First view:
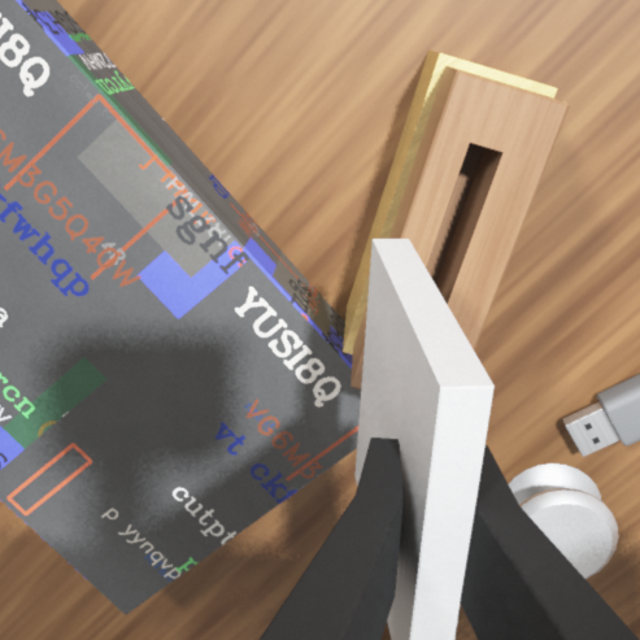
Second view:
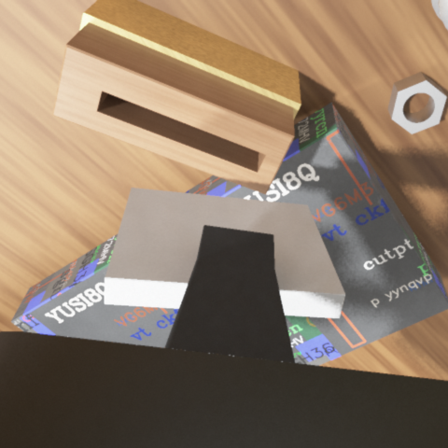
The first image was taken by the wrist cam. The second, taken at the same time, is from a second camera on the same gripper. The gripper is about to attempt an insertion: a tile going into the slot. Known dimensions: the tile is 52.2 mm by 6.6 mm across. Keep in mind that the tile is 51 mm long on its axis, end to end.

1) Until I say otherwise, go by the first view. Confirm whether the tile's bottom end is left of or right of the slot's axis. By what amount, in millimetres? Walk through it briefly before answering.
Leading end at [379, 365], slot at [442, 268]
Gap along the axis ≈ 18.9 mm
Pushed straight in, it lands at [378, 329]
Its miss has a component of 72.2 px left
Scale that way ≈ 4.74 px/mm
Offset = 72.2 / 4.74 = 15.2 mm
Final answer: 15.2 mm left
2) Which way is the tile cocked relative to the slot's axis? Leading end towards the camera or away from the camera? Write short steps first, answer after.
If it were straight, the tile would be seen about 24° from end-on
It's seen about 31° from end-on
Its rear end leans 31 - 24 = 7° away from the camera, so its leading end points towards the camera
Final answer: Towards
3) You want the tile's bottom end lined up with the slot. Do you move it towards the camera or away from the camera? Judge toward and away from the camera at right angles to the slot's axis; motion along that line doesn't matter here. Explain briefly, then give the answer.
The first view: leading end at [379, 365], slot at [442, 268]
The second view: leading end at [220, 206], slot at [183, 133]
Let g be the gap along the axis, d the offset away from the first view's camera, and s the offset to the right in the first view
s ≈ -15.2 mm
In the first view it looks 14.3 mm out along the axis: 0.3 g + 0.94 d + 0.15 s = 14.3
In the second view it looks 16.6 mm out along the axis: 0.45 g - 0.37 d - 0.82 s = 16.6
Solving: g = 18.8 mm, d = 11.6 mm
Final answer: Towards
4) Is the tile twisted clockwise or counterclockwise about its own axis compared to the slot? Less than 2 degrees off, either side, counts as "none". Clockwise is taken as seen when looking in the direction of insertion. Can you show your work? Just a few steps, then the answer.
Across its leading end, its midline runs from [362, 365] to [396, 365]
Matched to the slot, that would run from [363, 361] to [395, 368]
So it's rolled about 14° counterclockwise
Final answer: Counterclockwise
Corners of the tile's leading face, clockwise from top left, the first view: [372, 238], [408, 238], [386, 474], [354, 475]
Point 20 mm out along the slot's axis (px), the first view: [452, 299]
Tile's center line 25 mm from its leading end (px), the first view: [405, 441]
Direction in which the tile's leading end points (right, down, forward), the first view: [-0.09, -0.41, 0.91]
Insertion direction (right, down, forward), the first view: [0.07, -0.32, 0.95]
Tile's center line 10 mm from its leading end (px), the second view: [221, 220]
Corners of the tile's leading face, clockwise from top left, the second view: [131, 187], [307, 204], [303, 224], [130, 208]
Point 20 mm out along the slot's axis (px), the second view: [173, 164]
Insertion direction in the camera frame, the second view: [0.00, -0.60, 0.80]
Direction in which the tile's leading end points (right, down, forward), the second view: [-0.12, -0.47, 0.87]
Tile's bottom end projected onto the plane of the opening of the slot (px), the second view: [225, 175]
